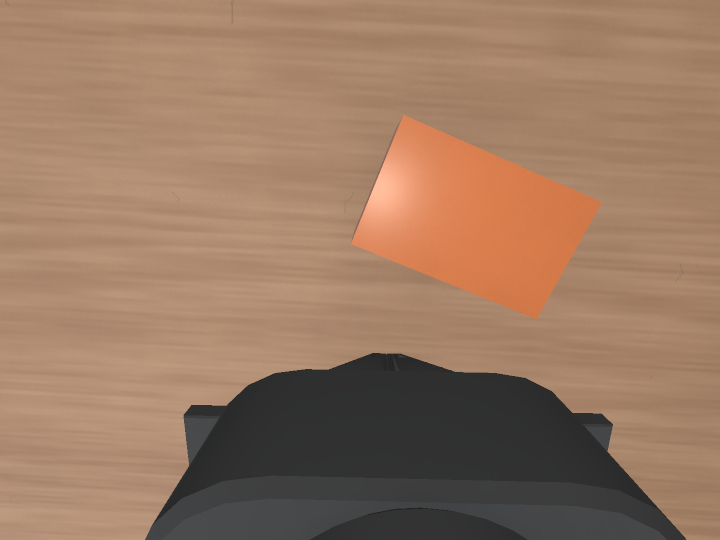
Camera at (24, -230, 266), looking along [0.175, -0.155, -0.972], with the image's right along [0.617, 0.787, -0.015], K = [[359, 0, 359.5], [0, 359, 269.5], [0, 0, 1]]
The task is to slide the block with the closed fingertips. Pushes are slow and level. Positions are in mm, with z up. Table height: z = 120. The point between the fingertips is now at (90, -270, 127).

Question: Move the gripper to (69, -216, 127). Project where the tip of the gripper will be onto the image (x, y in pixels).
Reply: (464, 253)

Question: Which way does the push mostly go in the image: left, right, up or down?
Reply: up

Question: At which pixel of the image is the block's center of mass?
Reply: (463, 219)

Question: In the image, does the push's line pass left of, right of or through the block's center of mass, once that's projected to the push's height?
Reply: Right of it

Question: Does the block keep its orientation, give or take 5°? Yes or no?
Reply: No

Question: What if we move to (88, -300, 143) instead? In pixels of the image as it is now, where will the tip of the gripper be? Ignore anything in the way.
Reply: (323, 428)
